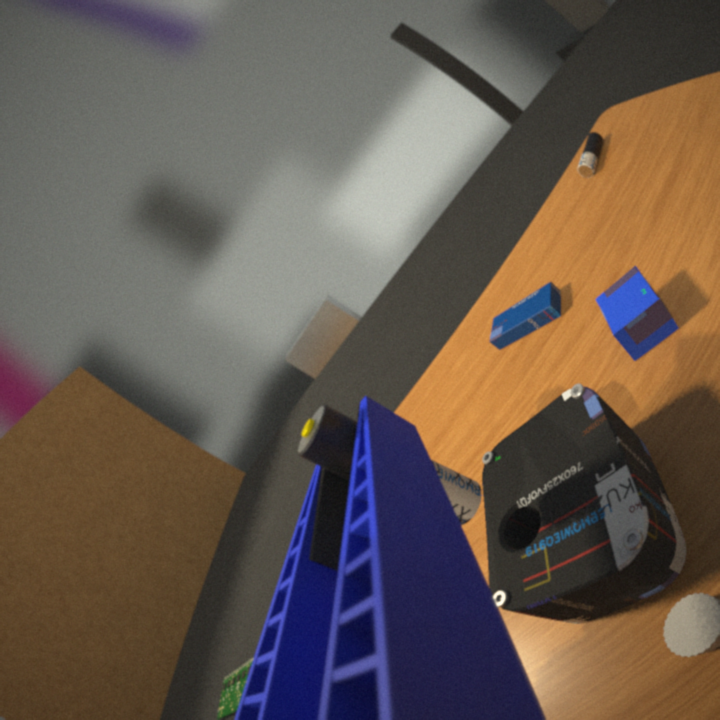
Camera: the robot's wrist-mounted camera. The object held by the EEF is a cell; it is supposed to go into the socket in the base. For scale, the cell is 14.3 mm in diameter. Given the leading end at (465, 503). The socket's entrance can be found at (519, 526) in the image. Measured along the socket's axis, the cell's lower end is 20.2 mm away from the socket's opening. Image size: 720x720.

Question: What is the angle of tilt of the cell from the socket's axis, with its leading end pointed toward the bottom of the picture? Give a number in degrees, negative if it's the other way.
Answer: -2

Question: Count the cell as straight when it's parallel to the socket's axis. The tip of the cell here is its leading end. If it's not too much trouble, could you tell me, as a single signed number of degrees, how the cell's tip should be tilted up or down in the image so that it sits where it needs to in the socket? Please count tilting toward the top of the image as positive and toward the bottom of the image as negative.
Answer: -2°

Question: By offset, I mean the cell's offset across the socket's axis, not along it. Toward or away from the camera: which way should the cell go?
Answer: Toward the camera

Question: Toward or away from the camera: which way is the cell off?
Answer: Away from the camera

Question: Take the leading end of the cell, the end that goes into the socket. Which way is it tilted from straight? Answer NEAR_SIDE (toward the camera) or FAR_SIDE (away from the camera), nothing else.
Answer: NEAR_SIDE

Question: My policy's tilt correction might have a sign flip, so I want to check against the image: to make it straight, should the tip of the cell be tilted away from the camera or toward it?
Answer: The tip should be tilted away from the camera.
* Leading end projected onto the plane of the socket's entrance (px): (508, 524)
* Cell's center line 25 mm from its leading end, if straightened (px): (398, 469)
